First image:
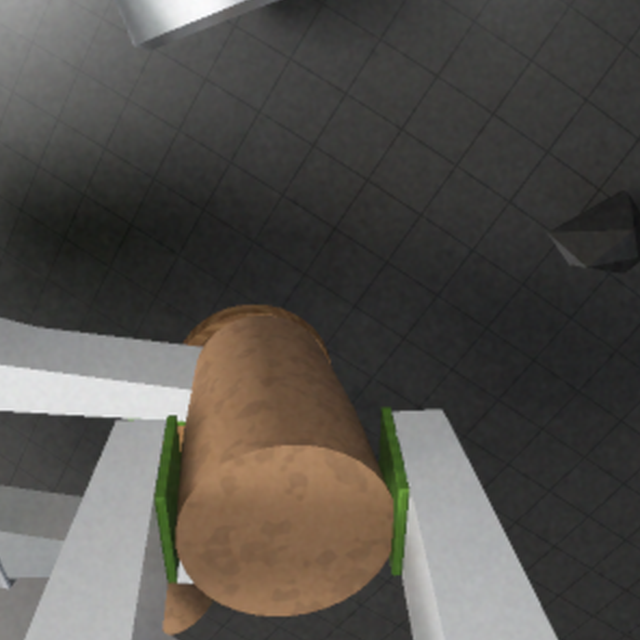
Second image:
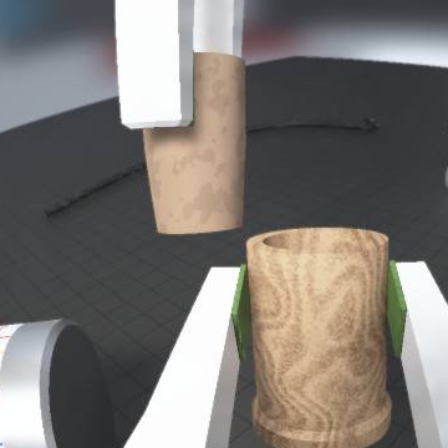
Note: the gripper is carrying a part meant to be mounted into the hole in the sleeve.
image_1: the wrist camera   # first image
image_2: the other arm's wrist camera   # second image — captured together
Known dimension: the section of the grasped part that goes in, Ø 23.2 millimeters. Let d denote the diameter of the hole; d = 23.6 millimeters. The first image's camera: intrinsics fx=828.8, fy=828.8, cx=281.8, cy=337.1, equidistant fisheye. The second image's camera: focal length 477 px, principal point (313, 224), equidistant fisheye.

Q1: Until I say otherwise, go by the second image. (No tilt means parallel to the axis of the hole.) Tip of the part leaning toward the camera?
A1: Yes
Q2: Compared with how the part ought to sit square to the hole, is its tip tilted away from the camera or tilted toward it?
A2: Toward it
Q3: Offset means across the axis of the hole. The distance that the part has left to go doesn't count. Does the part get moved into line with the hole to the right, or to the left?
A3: right
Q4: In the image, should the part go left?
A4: No
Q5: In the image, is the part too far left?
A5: Yes
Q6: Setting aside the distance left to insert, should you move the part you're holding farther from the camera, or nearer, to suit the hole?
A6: Nearer
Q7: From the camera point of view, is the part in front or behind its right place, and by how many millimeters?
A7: Behind, 7.8 mm
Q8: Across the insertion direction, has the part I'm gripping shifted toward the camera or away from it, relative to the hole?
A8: It has shifted away from the camera.
